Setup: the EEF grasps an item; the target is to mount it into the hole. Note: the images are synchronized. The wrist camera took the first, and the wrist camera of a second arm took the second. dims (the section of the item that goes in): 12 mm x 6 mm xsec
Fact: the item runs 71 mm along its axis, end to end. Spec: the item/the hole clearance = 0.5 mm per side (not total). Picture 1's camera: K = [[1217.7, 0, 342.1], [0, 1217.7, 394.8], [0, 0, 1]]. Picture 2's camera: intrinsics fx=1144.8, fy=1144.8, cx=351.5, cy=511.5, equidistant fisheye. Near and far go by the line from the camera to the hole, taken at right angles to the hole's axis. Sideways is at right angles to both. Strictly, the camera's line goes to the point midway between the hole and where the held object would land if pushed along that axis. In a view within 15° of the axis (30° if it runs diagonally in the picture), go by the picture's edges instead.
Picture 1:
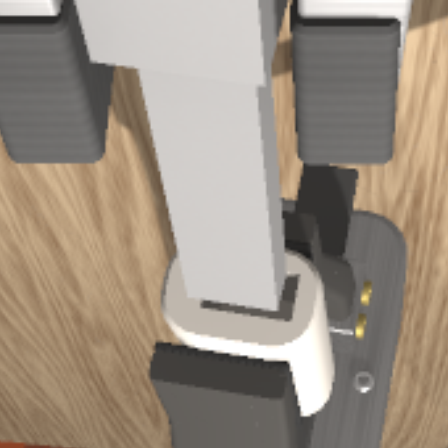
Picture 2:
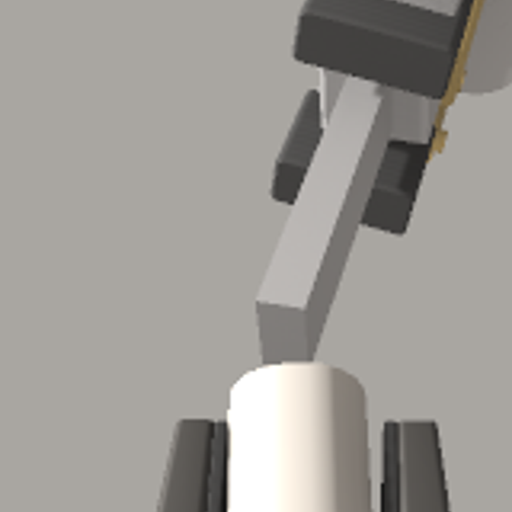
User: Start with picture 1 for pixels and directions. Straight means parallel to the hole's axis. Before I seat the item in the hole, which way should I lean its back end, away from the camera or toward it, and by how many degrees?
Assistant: Toward the camera, by 14 degrees.
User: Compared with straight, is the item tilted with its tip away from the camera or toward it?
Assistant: It's tilted with its tip toward the camera.
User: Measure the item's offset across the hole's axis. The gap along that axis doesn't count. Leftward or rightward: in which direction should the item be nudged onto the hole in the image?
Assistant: Rightward
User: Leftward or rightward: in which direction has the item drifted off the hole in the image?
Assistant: Leftward
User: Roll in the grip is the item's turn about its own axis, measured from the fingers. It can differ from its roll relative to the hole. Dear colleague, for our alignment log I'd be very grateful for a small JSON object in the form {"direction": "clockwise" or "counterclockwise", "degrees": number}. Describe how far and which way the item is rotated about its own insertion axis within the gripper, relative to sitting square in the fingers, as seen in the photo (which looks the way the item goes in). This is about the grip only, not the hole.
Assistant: {"direction": "clockwise", "degrees": 10}
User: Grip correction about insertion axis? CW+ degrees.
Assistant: -10°
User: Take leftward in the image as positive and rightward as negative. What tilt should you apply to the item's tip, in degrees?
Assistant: -7°
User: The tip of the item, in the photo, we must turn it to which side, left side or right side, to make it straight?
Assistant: right
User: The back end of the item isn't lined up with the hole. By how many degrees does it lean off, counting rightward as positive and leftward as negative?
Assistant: +7°
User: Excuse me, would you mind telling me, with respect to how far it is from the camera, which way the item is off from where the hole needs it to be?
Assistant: Too near the camera
